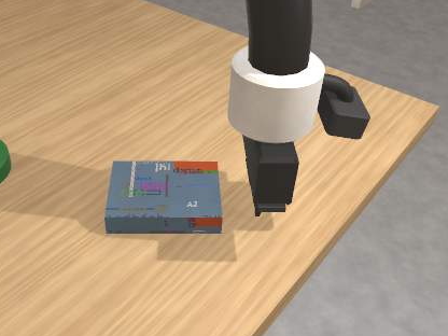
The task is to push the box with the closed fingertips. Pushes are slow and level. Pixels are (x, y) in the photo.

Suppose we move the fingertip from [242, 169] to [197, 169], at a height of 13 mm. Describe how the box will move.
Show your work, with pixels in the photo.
In the photo, it goes mostly left.
The center of mass is at [164, 195].
The push's line passes above the center of mass.
Pushing left, above the center of mass, turns it counterclockwise.
Answer: It slides, and turns counterclockwise by about 10° (seen from above).
